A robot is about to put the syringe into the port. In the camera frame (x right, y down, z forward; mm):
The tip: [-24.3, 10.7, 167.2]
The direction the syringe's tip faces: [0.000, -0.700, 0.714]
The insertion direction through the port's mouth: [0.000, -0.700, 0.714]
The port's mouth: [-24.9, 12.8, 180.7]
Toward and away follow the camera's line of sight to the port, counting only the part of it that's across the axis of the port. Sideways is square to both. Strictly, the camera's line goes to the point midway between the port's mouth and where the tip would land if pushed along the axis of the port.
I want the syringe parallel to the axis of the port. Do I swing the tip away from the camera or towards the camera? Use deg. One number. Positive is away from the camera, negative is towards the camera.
0
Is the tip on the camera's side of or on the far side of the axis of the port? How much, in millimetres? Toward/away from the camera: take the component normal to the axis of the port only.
10.8 mm to the camera's side
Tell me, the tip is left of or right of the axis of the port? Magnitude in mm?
1.4 mm left
